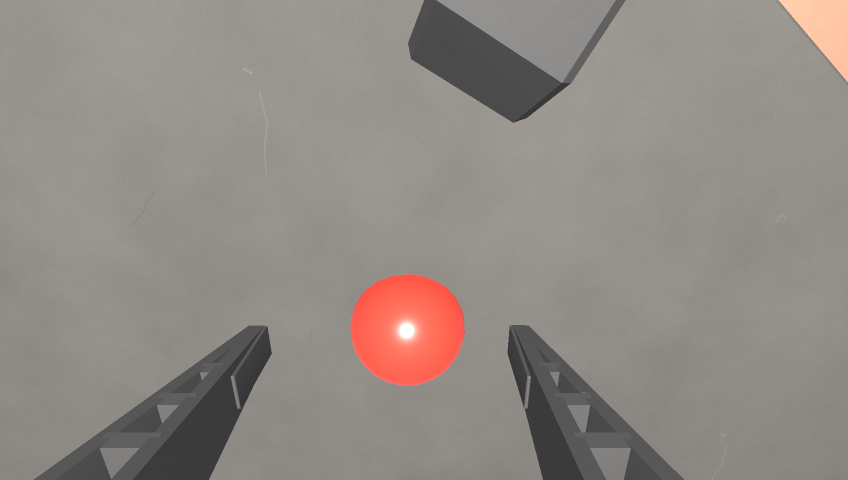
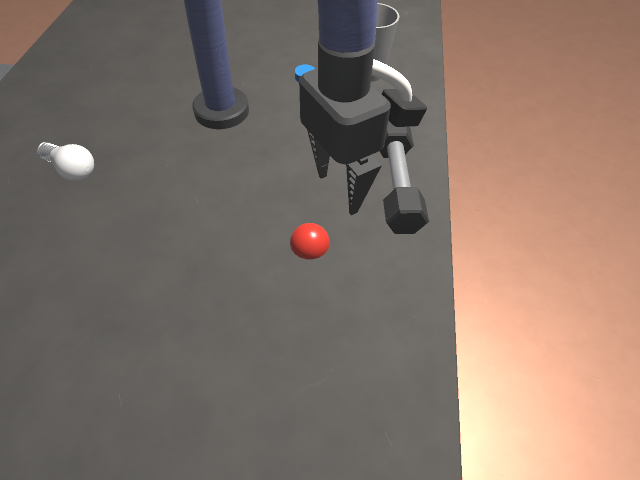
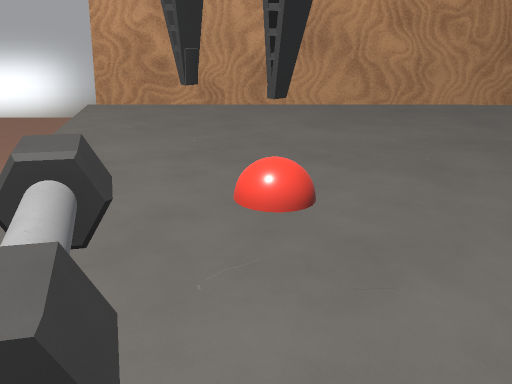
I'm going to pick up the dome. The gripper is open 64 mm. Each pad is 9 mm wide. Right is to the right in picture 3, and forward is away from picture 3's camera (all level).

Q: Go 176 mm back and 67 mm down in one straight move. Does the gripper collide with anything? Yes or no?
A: Yes
